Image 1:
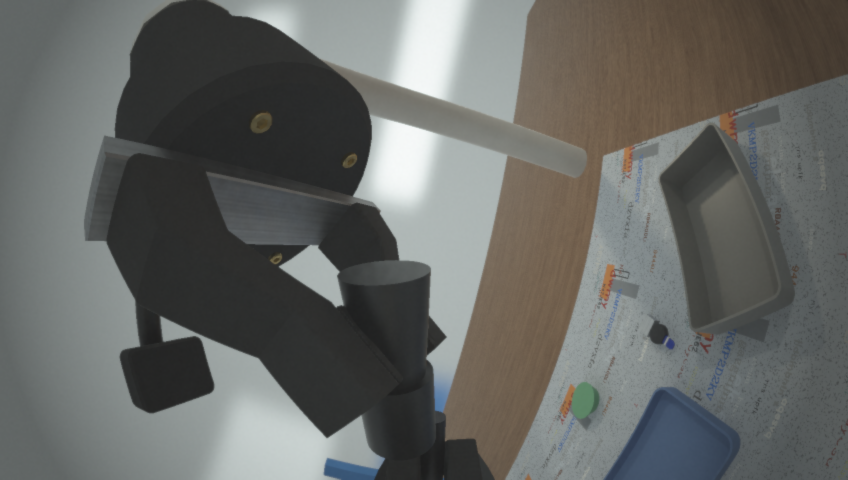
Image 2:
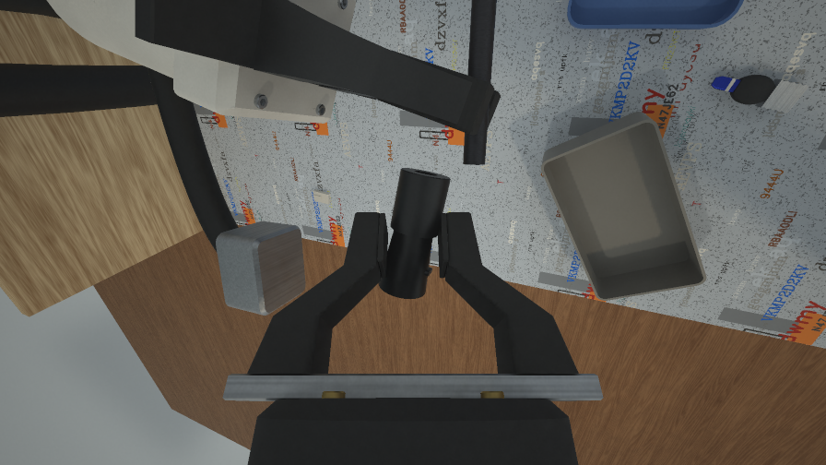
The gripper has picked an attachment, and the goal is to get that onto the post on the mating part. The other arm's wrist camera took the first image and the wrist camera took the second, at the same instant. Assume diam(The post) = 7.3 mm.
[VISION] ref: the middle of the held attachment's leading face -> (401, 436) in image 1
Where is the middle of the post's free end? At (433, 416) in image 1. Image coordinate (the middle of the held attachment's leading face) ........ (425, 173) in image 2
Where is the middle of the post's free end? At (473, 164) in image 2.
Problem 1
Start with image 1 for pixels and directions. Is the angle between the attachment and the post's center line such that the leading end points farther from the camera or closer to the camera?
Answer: Farther
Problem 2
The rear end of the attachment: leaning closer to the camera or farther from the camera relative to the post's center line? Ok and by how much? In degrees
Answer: 10 degrees closer
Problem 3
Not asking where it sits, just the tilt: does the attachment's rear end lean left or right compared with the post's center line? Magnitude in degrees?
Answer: 3 degrees left
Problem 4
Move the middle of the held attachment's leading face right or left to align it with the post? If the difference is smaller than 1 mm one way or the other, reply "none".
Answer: Right
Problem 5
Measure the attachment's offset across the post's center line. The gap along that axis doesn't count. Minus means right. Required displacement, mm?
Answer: -8.4 mm
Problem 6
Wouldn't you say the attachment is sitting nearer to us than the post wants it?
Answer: Yes
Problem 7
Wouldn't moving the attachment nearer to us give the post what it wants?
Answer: No
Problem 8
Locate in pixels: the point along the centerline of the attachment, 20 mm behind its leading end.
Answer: (393, 371)
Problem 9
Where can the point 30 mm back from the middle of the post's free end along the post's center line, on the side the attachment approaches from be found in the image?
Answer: (435, 318)
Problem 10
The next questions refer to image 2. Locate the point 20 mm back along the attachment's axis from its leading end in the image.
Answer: (414, 229)
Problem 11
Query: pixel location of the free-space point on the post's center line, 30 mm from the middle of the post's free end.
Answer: (468, 248)
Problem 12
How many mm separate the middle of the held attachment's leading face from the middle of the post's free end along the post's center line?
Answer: 2.9 mm
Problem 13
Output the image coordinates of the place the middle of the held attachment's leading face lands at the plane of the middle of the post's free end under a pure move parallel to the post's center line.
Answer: (426, 164)
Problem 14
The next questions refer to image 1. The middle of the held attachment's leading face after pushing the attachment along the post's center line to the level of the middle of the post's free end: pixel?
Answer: (401, 445)
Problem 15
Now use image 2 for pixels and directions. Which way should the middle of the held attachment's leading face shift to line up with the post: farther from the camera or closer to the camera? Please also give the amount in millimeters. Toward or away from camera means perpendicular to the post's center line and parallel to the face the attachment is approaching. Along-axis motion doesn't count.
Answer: 4.8 mm farther
